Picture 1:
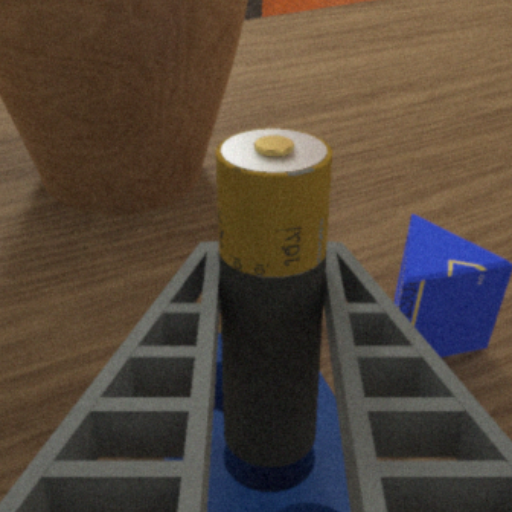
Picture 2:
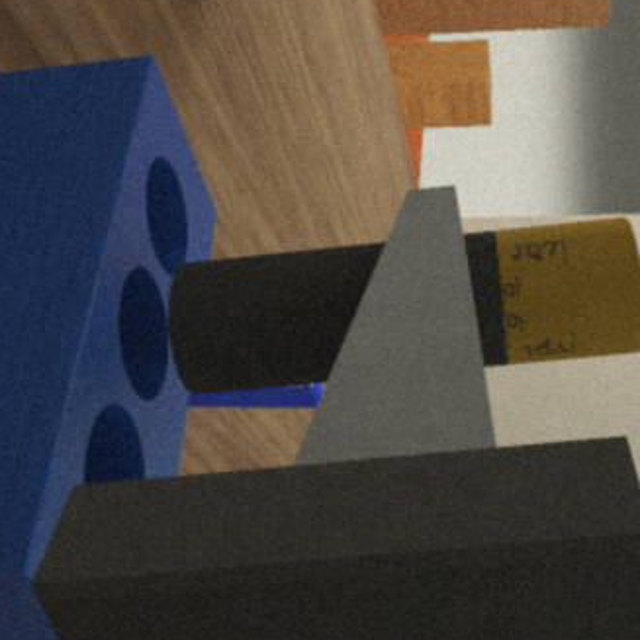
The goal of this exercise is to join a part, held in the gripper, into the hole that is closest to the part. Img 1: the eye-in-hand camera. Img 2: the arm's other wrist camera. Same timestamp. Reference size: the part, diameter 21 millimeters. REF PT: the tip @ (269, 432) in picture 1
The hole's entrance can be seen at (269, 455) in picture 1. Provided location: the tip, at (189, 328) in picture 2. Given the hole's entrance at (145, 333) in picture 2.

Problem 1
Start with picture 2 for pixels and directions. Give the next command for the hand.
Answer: It's lined up and straight, so push it straight in.
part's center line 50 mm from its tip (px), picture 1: (272, 245)
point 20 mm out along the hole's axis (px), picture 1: (270, 390)
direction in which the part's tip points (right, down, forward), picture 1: [0.00, 0.86, 0.51]
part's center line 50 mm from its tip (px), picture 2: (504, 297)
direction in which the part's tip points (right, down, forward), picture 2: [-0.99, 0.10, 0.06]
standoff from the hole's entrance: 7.1 mm
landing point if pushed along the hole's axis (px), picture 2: (145, 333)
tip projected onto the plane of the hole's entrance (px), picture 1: (269, 454)
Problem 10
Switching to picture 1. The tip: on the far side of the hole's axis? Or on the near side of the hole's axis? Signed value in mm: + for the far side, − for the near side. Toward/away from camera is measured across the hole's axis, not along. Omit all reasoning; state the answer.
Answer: 0.2
